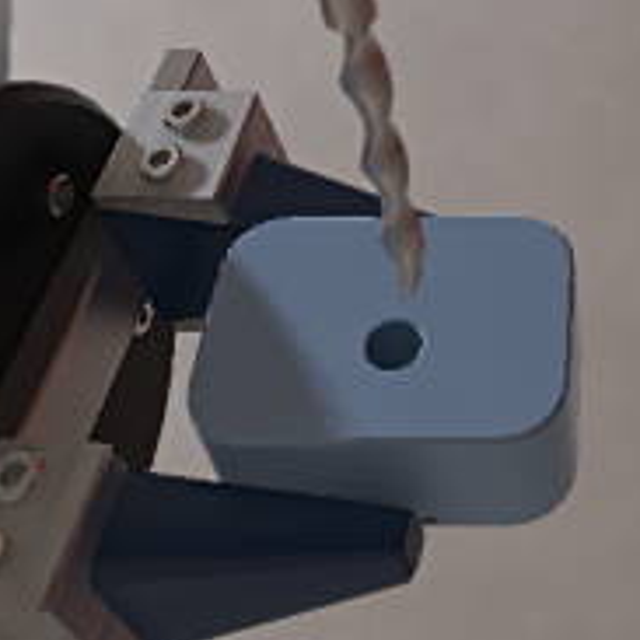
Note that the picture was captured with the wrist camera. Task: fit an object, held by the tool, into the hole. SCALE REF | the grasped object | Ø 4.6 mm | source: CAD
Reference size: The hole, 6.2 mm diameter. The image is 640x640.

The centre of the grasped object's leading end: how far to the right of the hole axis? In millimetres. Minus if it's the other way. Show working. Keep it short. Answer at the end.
Leading end at x=410, y=281, hole at x=393, y=344
Gap along the axis ≈ 11.9 mm
Pushed straight in, it lands at x=424, y=344
Its miss has a component of 29.7 px right
Scale that way ≈ 9.43 px/mm
Offset = 29.7 / 9.43 = 3.1 mm
So: 3.1

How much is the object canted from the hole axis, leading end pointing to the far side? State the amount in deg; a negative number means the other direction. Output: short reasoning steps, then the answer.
If it were straight, the object would be seen about 35° from end-on
It's seen about 35° from end-on
Its back end leans 35 - 35 = 0°
So: 0

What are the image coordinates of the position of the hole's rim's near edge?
x=399, y=368

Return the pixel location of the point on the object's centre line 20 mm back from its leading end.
x=382, y=158

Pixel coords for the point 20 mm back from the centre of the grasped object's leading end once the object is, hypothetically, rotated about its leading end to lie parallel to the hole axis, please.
x=382, y=158
